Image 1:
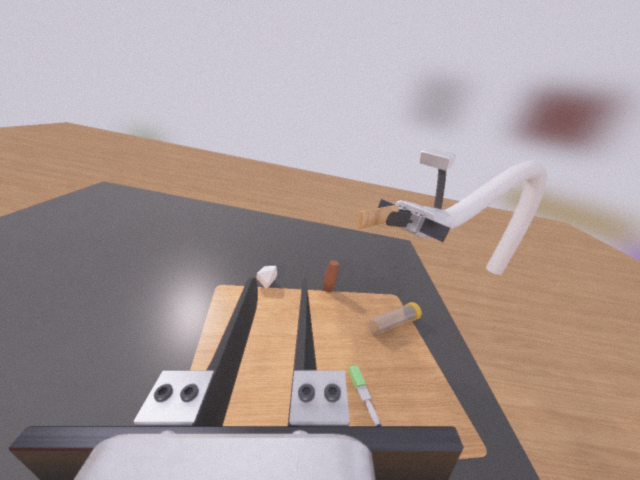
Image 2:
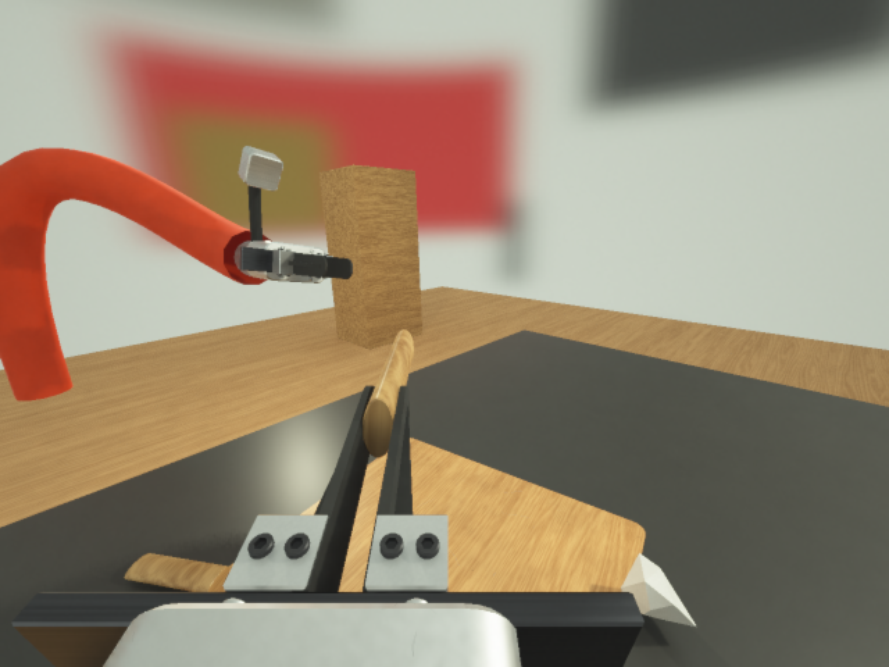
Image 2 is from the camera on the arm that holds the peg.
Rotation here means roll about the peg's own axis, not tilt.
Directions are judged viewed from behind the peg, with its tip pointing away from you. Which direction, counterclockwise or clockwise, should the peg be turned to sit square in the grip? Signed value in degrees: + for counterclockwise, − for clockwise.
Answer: +5
